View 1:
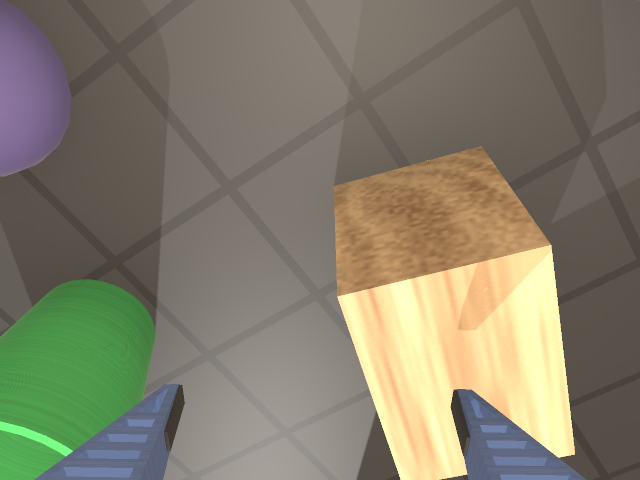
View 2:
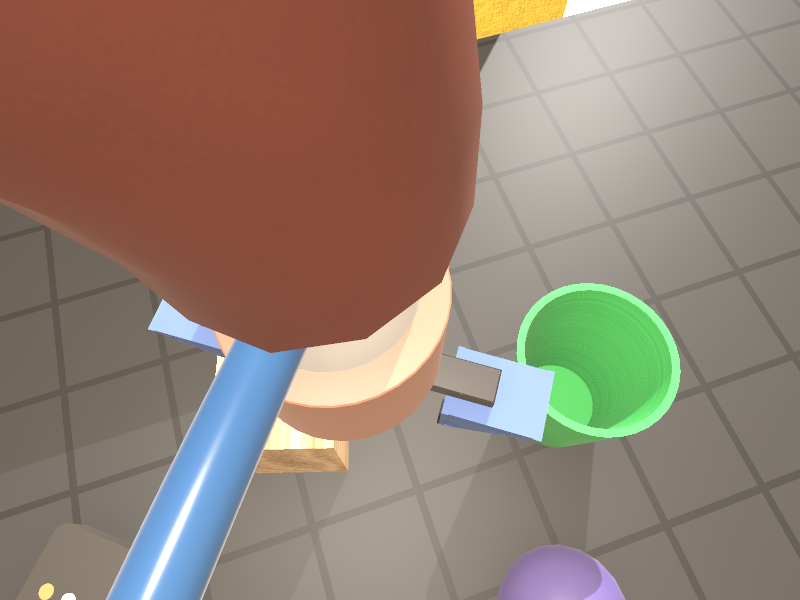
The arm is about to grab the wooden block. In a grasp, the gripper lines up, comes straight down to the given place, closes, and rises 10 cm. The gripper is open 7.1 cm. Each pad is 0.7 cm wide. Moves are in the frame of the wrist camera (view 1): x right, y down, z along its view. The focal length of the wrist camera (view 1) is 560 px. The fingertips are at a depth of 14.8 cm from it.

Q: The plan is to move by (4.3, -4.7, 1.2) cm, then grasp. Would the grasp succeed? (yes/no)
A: no

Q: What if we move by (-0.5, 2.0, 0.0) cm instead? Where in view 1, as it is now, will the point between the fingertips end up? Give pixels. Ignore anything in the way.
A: (300, 472)

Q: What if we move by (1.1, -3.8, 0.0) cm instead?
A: (359, 252)

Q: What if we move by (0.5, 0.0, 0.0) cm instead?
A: (337, 395)

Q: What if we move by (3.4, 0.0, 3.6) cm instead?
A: (422, 365)

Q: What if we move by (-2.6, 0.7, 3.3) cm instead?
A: (236, 388)

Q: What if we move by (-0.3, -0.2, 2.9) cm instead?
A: (307, 364)

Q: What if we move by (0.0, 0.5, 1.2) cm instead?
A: (317, 400)
